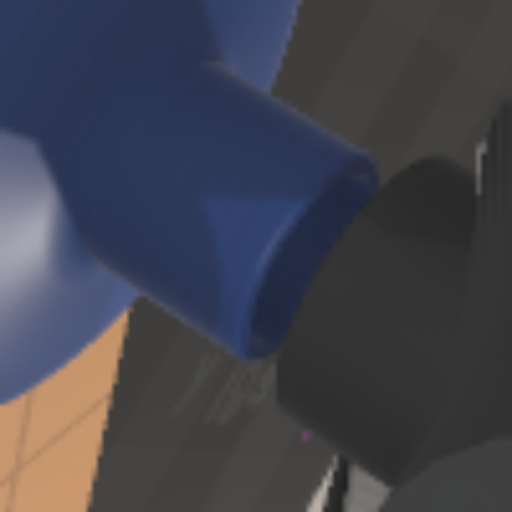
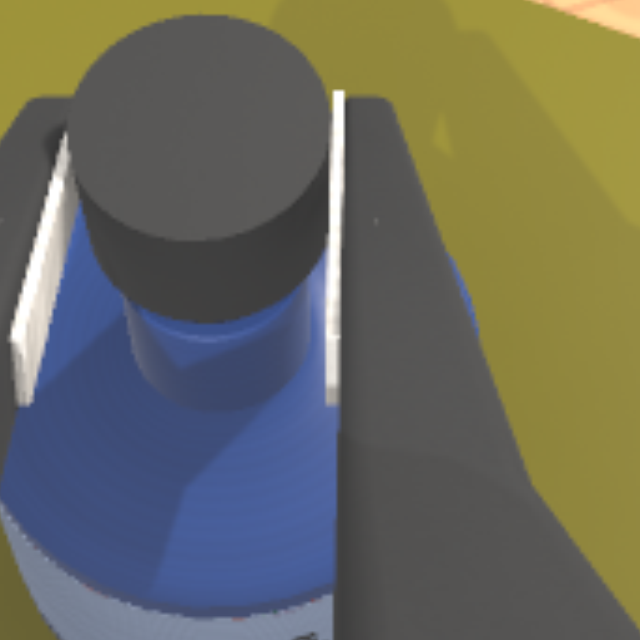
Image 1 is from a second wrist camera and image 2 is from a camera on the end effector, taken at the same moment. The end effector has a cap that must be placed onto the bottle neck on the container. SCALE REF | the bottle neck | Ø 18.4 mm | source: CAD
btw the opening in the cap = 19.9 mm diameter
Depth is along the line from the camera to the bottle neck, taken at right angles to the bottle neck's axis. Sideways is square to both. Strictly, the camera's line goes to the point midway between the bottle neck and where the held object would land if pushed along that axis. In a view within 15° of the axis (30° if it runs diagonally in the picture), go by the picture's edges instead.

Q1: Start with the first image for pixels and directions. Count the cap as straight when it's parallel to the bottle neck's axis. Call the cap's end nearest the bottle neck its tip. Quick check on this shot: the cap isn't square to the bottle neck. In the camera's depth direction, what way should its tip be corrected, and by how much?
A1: Toward the camera, 2°
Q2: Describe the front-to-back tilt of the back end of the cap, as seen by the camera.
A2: Leaning toward the camera
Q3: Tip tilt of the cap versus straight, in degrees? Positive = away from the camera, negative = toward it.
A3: +2°
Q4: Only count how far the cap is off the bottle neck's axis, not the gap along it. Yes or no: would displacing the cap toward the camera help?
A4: Yes
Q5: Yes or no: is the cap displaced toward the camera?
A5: No
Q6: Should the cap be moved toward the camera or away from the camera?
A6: toward the camera
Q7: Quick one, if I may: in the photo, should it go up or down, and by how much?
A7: Down, 0.7 mm
